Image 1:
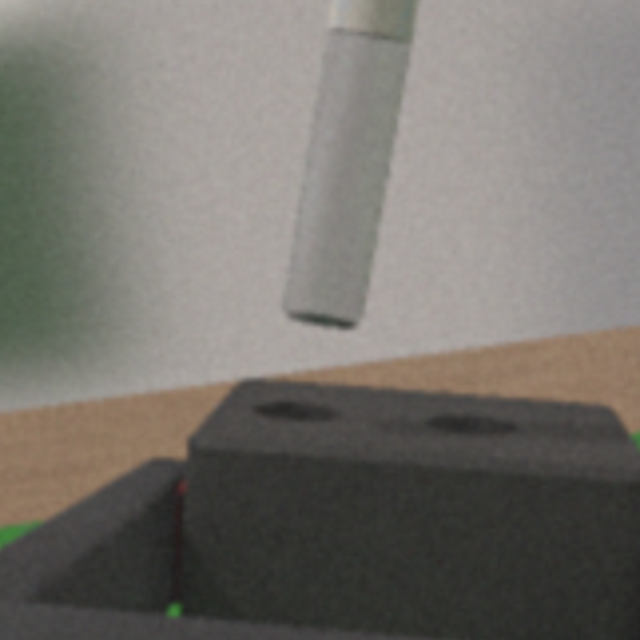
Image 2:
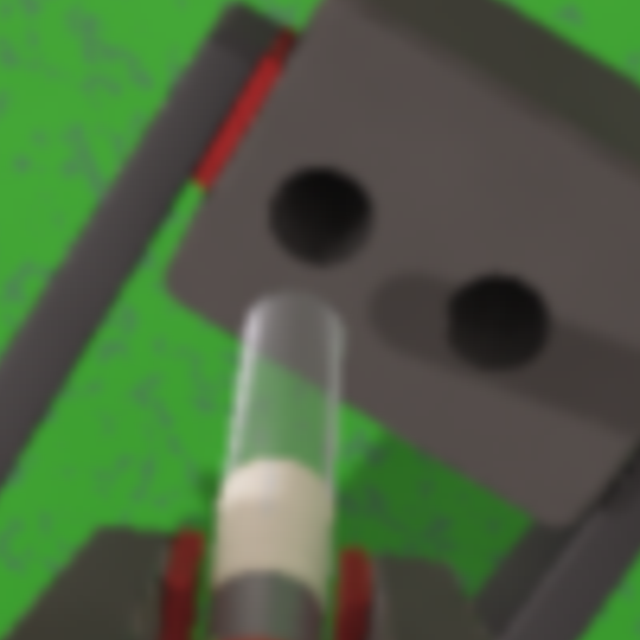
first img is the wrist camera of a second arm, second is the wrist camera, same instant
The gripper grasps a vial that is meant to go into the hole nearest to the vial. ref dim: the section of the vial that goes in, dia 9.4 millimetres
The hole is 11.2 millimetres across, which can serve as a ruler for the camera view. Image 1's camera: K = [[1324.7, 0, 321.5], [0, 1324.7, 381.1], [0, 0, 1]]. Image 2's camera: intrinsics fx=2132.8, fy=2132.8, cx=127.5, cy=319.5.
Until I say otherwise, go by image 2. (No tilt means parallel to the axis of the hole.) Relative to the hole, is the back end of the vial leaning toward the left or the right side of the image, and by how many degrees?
Toward the right side, 6 degrees

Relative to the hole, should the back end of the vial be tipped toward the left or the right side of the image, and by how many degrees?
Toward the left side, 6 degrees

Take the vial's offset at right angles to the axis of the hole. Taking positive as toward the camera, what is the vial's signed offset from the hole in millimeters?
-7.3 mm

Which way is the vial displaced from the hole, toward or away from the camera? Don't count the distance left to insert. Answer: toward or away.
away

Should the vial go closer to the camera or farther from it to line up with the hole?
Closer

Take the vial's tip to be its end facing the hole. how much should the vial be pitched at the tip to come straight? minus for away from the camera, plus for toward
-3°

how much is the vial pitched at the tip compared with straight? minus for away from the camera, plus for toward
+3°
